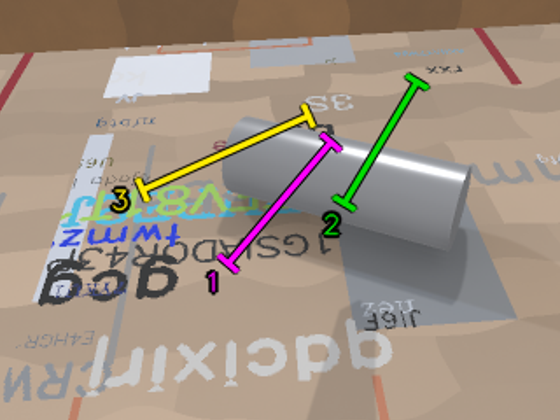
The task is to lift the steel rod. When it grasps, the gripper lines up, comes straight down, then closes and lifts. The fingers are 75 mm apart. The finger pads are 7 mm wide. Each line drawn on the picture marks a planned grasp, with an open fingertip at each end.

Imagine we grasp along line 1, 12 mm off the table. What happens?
It's held firmly, and lifts cleanly.
